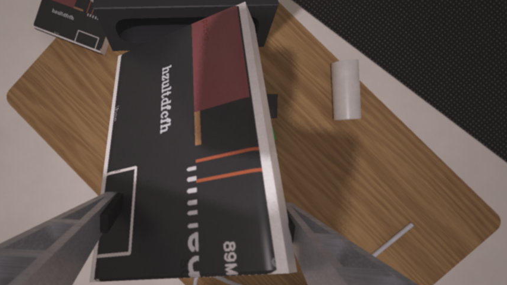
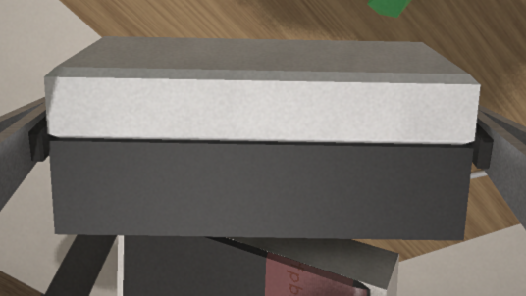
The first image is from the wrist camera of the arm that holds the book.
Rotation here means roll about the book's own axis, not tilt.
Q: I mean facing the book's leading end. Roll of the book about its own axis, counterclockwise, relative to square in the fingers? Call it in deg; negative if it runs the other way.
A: -28
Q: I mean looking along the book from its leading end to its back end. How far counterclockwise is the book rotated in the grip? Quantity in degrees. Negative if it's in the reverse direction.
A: -28
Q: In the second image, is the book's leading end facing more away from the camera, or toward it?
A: Toward
